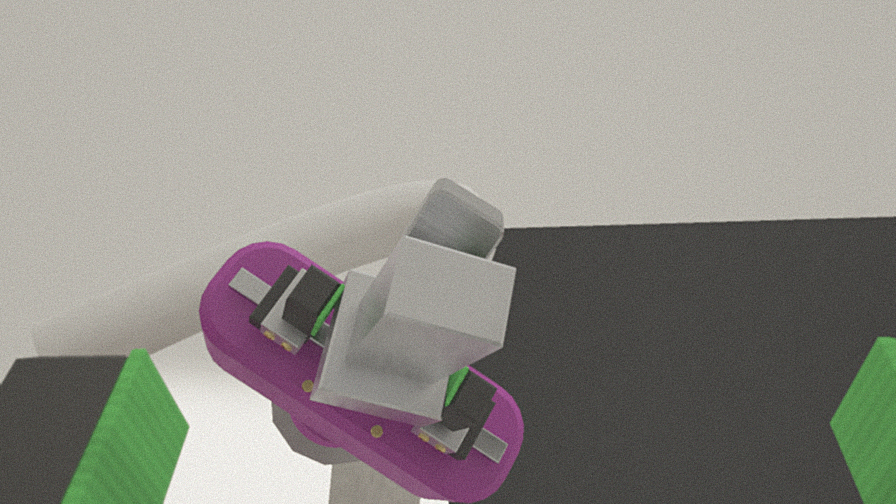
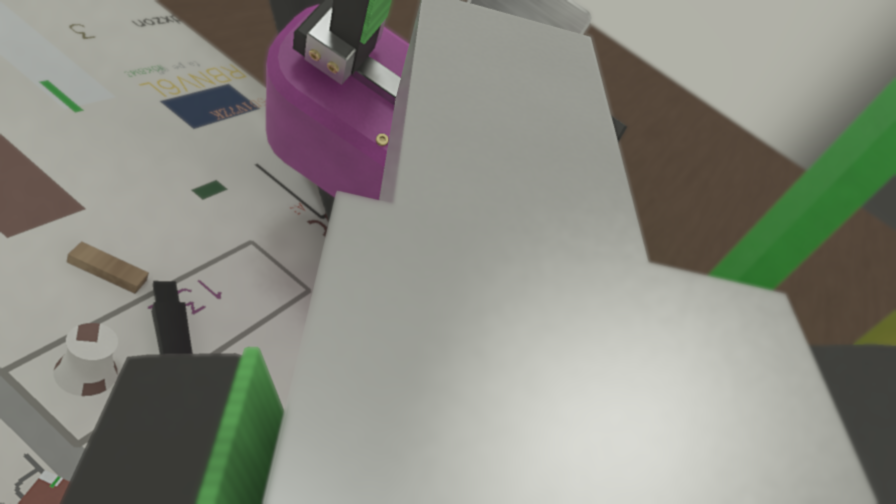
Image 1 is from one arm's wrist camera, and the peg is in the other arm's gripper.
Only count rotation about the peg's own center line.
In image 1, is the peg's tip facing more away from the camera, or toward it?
Toward
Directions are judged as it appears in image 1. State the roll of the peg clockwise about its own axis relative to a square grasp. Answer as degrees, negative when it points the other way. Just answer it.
-19
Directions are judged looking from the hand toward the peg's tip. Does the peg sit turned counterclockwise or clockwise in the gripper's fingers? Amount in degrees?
Clockwise, 19°
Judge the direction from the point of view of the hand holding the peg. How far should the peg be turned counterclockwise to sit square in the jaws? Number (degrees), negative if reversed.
+19
